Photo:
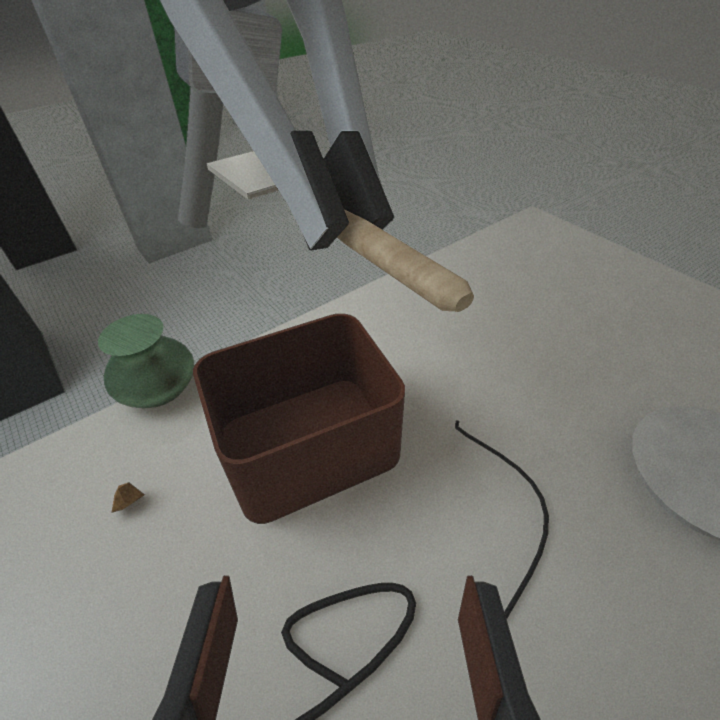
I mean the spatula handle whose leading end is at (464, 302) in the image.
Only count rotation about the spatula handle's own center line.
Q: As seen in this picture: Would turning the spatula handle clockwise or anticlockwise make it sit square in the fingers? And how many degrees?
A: clockwise, 11.9°

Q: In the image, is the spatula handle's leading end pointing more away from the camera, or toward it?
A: toward

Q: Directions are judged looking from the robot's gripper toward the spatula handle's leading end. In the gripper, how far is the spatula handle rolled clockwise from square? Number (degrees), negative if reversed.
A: 11.9

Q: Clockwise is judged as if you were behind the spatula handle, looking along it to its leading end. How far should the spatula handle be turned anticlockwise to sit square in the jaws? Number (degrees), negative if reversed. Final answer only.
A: 11.9

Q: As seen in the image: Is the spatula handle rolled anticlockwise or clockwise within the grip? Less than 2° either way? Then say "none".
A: anticlockwise
